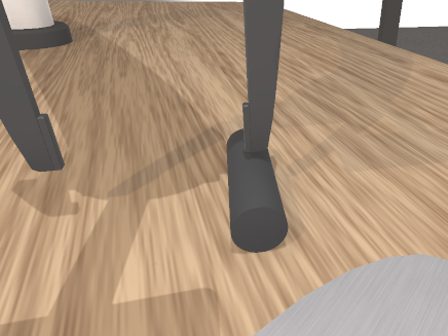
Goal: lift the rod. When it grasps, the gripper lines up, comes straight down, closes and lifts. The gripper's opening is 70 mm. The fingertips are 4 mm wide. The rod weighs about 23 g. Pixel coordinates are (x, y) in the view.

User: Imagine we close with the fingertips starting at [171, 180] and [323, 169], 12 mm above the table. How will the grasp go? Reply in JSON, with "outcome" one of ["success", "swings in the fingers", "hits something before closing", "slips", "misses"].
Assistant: {"outcome": "success"}
